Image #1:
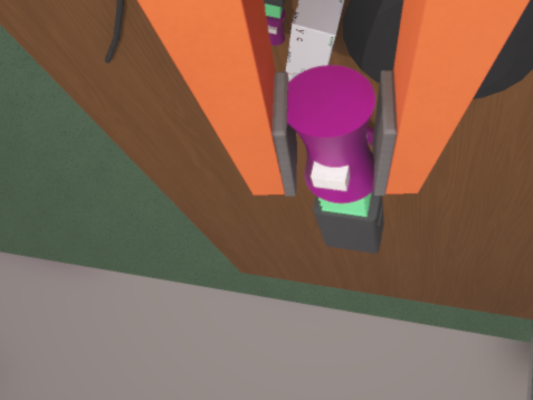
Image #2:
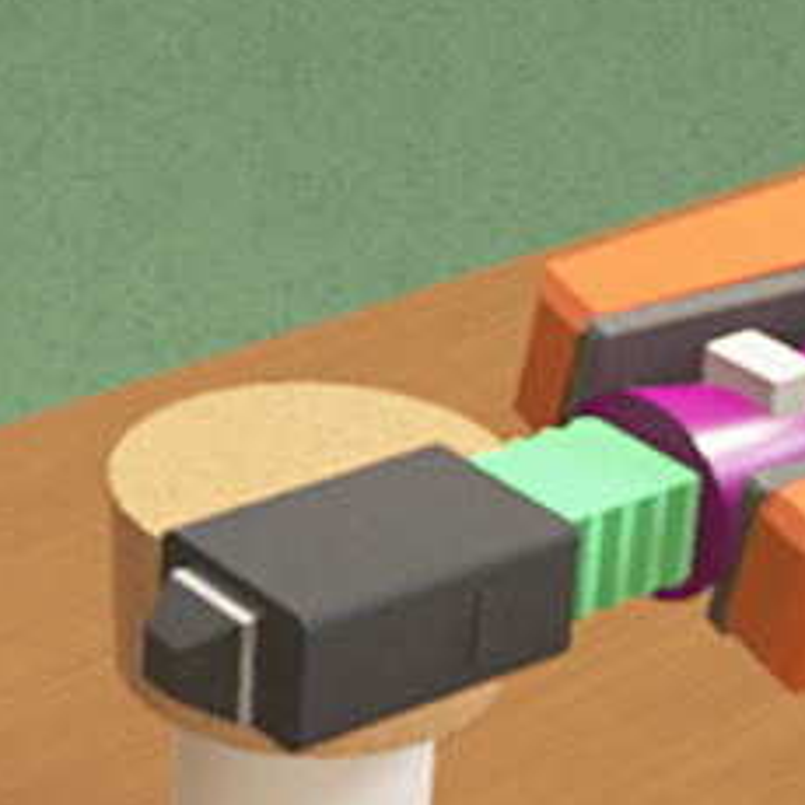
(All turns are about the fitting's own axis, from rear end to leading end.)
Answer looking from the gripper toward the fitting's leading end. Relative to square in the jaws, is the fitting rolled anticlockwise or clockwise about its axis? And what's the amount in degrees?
12° clockwise
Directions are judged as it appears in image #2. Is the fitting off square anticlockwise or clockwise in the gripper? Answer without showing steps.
Anticlockwise
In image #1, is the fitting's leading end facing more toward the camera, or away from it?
Away
